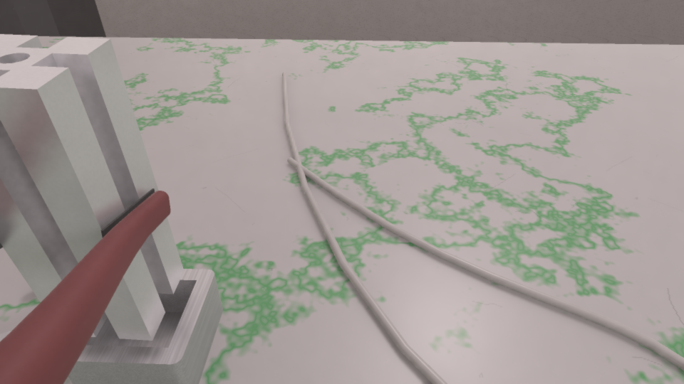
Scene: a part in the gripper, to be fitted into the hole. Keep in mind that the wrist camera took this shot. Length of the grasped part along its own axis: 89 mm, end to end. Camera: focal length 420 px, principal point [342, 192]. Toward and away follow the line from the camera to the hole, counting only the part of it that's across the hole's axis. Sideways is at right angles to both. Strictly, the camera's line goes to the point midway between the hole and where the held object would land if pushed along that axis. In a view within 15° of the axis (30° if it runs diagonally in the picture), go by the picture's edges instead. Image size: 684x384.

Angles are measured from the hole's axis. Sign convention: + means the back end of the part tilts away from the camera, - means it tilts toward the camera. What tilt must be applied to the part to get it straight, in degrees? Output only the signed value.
+3
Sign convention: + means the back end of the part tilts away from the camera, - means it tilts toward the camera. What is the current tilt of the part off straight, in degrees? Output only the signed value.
-3
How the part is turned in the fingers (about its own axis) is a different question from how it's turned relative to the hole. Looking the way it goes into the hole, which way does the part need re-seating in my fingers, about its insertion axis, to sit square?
Counterclockwise
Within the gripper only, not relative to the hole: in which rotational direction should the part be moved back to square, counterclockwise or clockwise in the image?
Counterclockwise
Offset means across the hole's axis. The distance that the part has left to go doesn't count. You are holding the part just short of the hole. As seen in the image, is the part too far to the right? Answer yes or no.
No
